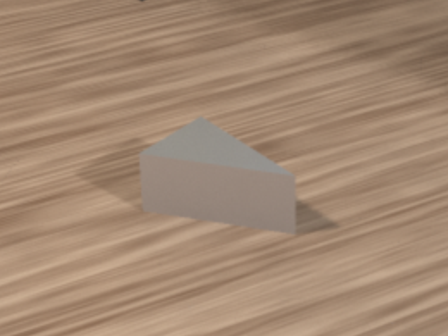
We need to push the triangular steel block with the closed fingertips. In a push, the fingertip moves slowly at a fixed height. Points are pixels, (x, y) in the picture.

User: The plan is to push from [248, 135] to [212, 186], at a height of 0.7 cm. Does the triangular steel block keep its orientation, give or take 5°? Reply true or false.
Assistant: false
